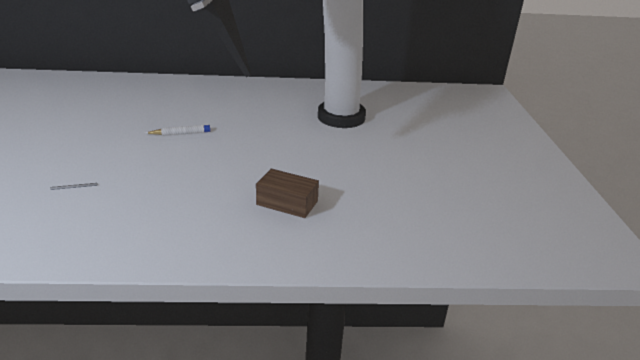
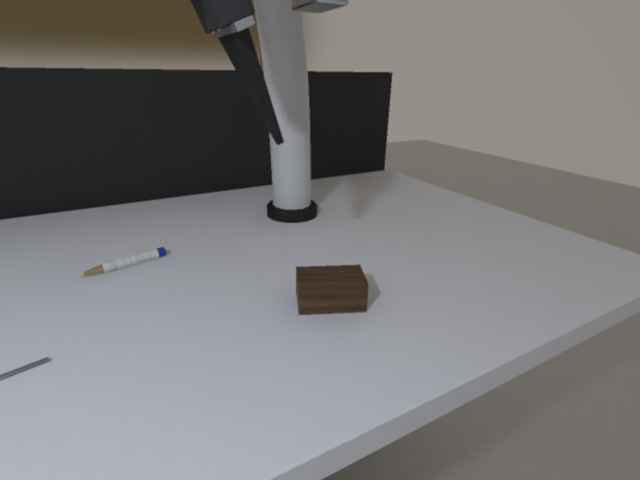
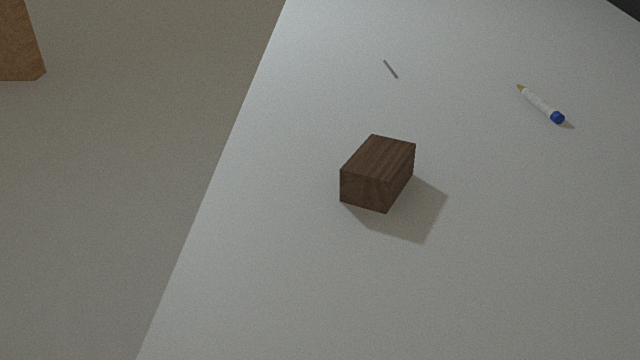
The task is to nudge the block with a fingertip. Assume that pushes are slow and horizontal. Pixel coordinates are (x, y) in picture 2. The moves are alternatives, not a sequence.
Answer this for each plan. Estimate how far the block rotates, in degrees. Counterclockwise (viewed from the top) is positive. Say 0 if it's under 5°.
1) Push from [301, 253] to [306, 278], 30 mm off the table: 23
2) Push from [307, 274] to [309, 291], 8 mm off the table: 25
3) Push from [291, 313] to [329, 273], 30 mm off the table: -32
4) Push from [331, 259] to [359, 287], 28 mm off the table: -48
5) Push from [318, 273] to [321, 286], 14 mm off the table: 23
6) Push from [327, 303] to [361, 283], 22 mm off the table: 29
